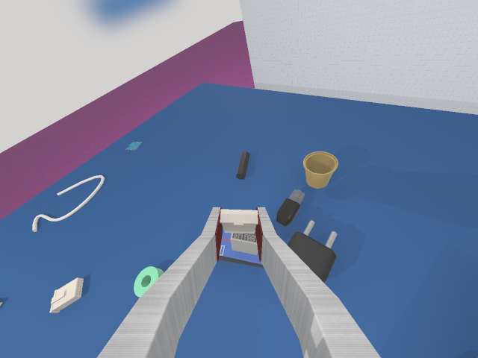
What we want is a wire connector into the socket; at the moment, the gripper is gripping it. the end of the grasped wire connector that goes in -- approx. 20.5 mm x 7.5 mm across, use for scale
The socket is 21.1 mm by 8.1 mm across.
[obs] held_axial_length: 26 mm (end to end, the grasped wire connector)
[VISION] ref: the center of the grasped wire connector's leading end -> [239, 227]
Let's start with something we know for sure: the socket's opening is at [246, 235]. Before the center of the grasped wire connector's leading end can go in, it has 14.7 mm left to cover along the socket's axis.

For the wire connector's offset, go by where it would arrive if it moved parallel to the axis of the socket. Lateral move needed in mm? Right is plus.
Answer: 5.3 mm
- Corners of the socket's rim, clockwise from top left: [234, 227], [260, 232], [259, 243], [232, 237]

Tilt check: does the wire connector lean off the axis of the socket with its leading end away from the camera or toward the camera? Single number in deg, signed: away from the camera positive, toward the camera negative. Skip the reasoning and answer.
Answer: 5
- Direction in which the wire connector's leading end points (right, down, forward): [0.02, 0.52, 0.85]

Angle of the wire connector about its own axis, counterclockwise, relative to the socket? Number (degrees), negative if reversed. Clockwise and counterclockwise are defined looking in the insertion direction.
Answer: 9

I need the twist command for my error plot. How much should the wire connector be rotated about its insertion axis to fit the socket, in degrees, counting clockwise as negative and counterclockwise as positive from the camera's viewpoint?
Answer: -9°
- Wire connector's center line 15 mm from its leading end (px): [239, 221]

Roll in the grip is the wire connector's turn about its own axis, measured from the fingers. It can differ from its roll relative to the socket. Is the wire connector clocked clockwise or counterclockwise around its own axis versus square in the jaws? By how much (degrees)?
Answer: 2° clockwise
